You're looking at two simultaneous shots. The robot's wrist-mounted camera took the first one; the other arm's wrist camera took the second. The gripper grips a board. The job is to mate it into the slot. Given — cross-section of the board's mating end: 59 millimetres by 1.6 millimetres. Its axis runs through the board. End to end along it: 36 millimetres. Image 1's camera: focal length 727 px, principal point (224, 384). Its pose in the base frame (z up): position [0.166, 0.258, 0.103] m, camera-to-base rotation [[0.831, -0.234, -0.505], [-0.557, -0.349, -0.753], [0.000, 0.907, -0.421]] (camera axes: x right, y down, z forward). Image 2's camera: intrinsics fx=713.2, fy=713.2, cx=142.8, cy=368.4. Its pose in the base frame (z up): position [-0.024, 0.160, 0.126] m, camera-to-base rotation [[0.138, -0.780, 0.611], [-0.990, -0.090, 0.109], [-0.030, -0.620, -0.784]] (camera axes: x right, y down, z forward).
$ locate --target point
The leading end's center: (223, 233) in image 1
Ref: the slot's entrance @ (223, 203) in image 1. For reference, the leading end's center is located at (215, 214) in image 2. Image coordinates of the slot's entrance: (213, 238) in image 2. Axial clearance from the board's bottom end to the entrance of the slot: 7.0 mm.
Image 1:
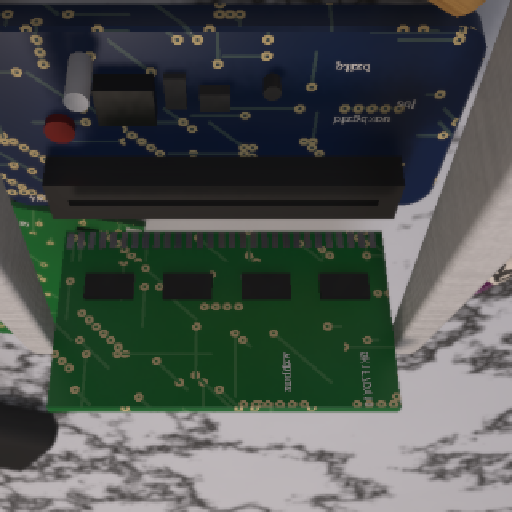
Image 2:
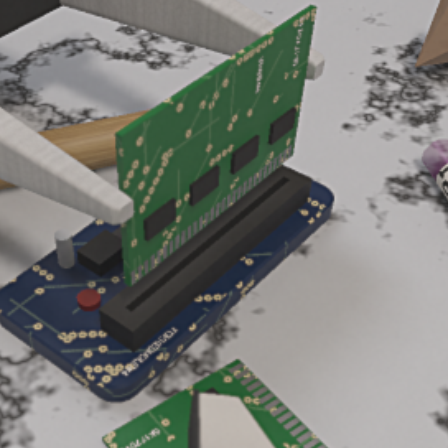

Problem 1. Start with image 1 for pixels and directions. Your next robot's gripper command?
It's lined up and straight, so slide it straight in.
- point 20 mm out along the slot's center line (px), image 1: (223, 292)
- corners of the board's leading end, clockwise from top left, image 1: (70, 230), (376, 230), (375, 235), (72, 235)
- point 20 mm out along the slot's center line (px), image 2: (218, 166)
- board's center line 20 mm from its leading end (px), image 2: (220, 137)
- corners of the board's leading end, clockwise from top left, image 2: (127, 281), (285, 155), (290, 157), (133, 285)
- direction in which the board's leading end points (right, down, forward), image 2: [0.03, 0.62, 0.78]
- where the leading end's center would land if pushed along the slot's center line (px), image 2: (214, 238)
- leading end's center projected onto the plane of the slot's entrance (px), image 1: (223, 203)
